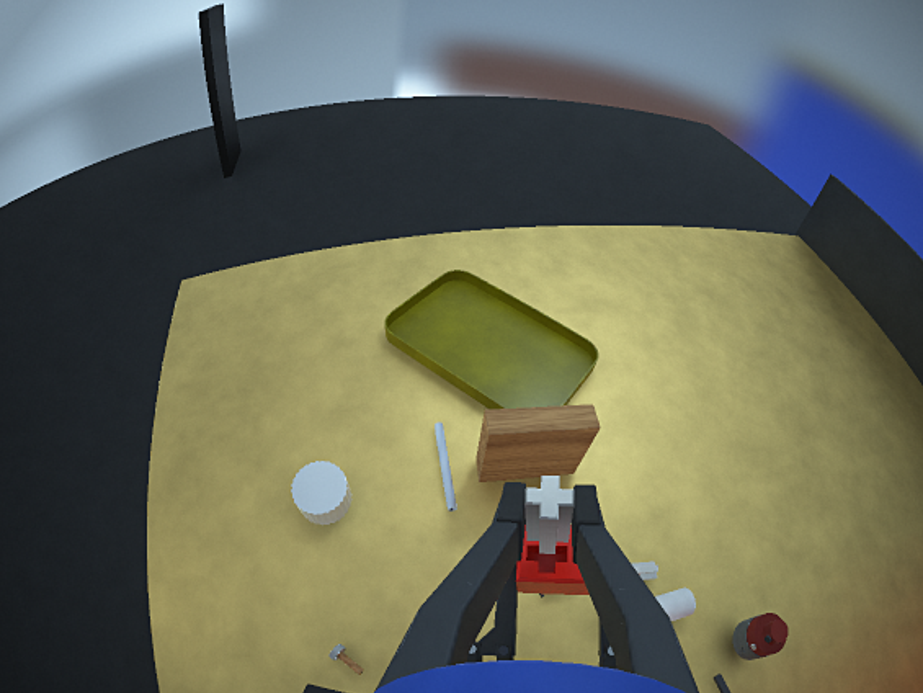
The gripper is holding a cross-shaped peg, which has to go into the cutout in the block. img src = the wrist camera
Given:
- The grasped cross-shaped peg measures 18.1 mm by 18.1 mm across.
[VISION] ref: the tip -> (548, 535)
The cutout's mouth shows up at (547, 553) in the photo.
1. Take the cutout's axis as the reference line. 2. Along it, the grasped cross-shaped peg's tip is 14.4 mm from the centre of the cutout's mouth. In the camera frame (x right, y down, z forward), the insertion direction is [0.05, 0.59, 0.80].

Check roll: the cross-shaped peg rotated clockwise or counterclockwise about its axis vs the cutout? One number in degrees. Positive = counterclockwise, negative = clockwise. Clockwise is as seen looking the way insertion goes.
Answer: 0

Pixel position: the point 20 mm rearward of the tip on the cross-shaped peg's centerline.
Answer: (548, 517)

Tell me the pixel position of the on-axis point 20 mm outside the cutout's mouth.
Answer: (547, 538)

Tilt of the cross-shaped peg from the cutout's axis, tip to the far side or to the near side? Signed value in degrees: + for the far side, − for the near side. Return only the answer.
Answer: 0

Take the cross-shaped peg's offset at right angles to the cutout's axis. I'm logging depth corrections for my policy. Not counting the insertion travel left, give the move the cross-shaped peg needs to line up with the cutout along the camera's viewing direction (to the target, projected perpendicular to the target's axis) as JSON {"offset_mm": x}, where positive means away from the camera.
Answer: {"offset_mm": -4}

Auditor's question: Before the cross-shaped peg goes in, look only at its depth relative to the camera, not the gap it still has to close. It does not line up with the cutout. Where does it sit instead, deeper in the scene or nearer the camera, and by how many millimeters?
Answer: Deeper in the scene, 4 mm

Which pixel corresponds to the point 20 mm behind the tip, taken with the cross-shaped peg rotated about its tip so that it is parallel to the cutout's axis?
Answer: (548, 517)
